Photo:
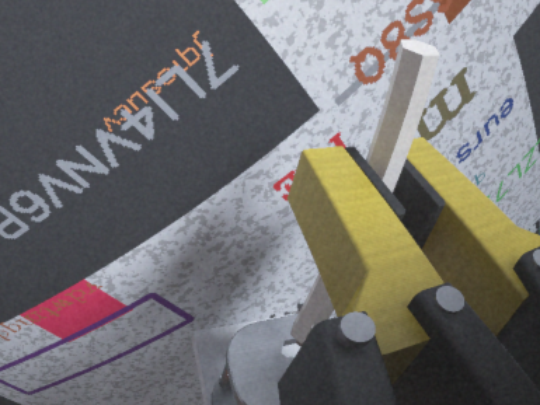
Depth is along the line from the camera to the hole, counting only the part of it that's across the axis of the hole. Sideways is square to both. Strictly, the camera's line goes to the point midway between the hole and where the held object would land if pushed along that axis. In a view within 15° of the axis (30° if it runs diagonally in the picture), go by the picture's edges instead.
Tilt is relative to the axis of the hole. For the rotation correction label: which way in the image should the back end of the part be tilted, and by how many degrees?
Left, 3°
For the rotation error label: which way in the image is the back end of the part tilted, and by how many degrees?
Right, 3°
